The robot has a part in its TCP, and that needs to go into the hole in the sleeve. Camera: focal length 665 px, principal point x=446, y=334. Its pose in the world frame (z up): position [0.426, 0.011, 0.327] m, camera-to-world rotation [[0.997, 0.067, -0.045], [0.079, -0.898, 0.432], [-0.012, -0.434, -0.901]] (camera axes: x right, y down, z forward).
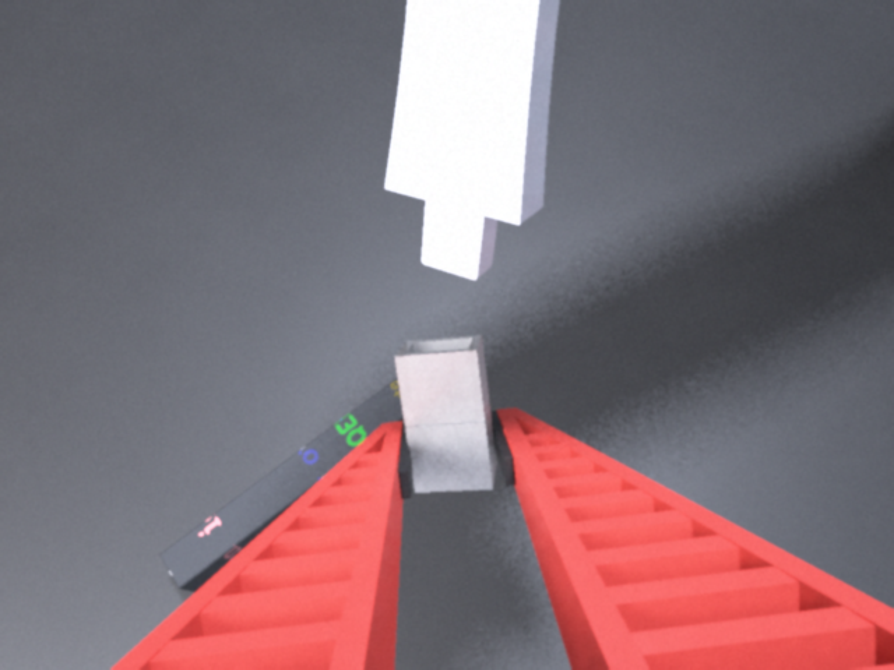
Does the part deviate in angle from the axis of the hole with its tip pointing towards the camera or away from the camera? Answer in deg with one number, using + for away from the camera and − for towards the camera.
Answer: 17

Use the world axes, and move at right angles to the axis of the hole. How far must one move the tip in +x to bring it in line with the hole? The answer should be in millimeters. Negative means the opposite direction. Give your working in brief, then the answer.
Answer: Move right ≈ -4.2 mm, along [0.98, 0.19, 0.05]
Move away from the camera ≈ 4.3 mm, along [-0.08, 0.64, -0.76]
x: -4.2 × 0.98 + 4.3 × -0.08 = -4.5 mm
Final answer: -4.5

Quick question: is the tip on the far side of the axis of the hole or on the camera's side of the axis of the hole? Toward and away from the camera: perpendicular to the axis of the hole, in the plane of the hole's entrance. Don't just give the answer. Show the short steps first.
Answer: Tip at x=456, y=265, hole at x=439, y=345
Gap along the axis ≈ 13.2 mm
Pushed straight in, it lands at x=466, y=349
Its miss has a component of 7.3 px towards the camera
Scale that way ≈ 1.68 px/mm
Offset = 7.3 / 1.68 = 4.3 mm
Final answer: camera's side

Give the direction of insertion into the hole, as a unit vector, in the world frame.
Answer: [0.18, -0.75, -0.64]

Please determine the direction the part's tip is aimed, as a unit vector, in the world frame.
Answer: [-0.05, -0.55, -0.83]

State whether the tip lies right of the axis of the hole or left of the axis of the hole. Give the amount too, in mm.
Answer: 4.2 mm right

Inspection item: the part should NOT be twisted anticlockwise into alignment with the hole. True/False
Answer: False

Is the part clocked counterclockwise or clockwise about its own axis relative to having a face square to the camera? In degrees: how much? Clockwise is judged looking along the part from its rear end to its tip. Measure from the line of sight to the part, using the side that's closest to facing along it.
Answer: 25° clockwise

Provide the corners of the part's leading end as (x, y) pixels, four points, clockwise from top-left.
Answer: x=423, y=263, x=439, y=252, x=489, y=268, x=475, y=279

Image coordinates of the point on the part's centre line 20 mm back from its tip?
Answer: x=470, y=132

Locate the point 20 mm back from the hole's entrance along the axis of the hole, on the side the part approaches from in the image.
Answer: x=423, y=222

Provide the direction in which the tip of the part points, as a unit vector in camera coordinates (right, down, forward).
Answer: [-0.08, 0.85, 0.52]

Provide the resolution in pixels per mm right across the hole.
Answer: 6.1
